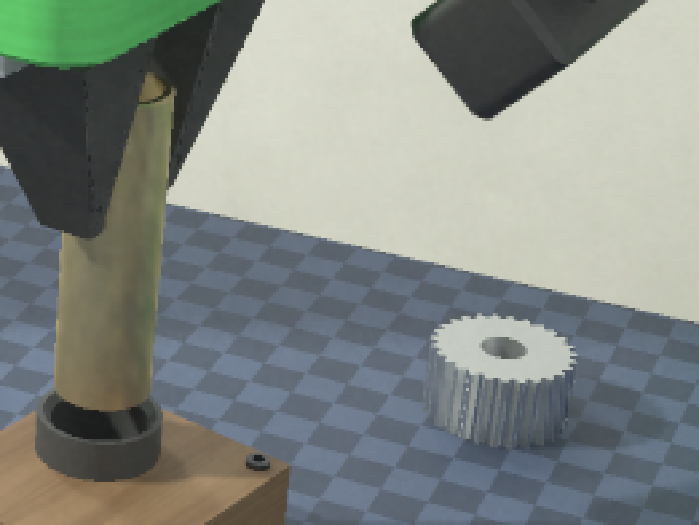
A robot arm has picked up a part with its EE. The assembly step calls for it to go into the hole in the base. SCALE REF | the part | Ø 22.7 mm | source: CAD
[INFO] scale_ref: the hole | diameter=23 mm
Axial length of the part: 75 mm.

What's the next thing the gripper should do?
It's lined up and straight, so slide it straight in.

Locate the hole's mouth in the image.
(99, 411)

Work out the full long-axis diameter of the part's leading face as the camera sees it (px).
98 px

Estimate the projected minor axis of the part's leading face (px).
48 px

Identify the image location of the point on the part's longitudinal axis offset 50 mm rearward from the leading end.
(115, 191)

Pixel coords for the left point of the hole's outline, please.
(50, 408)

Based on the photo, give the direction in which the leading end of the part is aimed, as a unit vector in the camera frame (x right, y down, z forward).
[-0.01, 0.89, 0.45]

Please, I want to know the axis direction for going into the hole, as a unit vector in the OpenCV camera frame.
[-0.01, 0.90, 0.44]

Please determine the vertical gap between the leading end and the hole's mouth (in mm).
7 mm

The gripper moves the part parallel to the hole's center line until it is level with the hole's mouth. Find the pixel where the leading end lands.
(100, 411)
